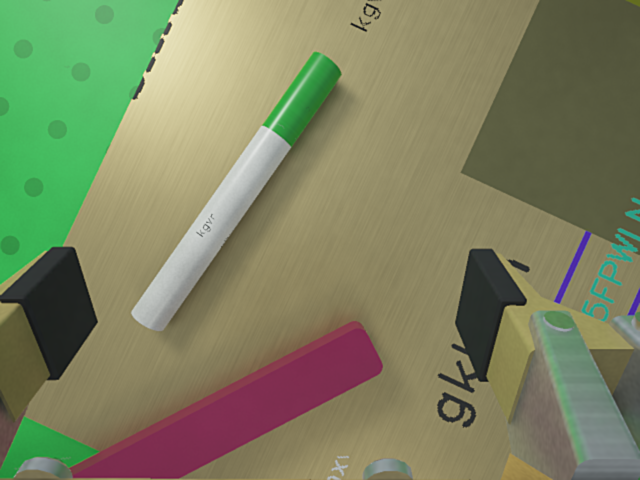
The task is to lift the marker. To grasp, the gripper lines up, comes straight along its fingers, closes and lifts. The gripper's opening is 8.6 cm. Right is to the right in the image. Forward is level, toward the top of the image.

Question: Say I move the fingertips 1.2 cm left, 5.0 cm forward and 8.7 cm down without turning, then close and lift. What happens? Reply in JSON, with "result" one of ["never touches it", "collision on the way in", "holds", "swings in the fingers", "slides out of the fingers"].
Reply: {"result": "slides out of the fingers"}
